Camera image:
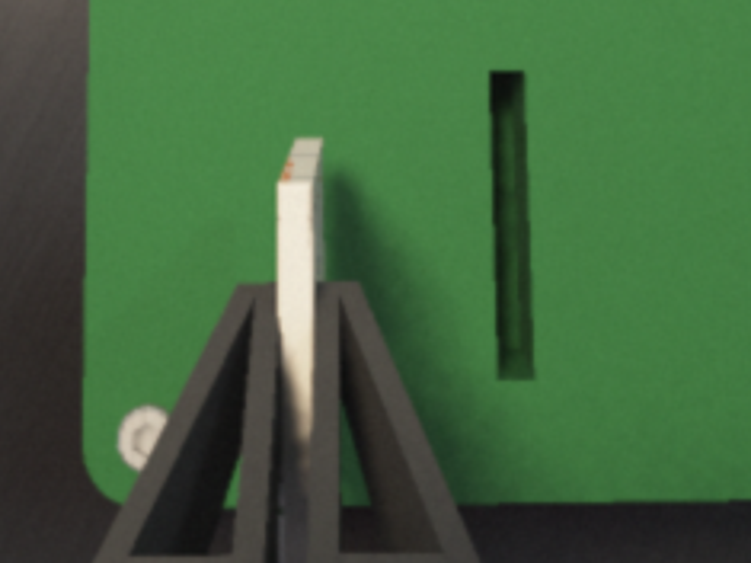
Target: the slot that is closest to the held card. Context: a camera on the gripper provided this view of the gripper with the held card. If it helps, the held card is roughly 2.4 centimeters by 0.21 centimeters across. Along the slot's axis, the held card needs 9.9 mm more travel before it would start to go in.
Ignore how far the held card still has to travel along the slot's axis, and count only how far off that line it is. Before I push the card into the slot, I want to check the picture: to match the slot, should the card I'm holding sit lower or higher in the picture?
higher

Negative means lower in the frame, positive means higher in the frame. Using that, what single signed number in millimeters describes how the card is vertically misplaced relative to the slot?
-4 mm

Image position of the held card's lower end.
(310, 296)

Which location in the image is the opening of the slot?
(511, 222)

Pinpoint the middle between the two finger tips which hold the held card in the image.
(298, 331)

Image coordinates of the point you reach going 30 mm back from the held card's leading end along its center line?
(297, 384)

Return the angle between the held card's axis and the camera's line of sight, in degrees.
10°

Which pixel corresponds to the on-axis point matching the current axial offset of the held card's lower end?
(522, 240)

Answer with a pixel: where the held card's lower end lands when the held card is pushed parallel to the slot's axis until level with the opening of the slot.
(313, 275)

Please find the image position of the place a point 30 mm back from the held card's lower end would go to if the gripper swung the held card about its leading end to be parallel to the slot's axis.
(300, 384)
